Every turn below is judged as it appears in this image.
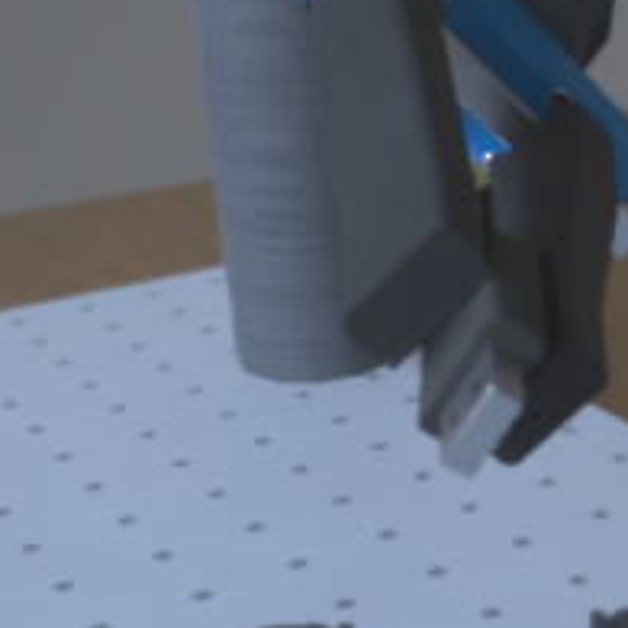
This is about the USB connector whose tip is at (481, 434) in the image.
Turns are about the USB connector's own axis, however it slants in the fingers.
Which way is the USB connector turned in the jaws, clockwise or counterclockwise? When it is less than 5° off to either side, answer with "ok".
Counterclockwise
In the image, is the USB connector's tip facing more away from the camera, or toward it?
Toward
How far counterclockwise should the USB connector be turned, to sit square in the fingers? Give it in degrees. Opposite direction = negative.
-14
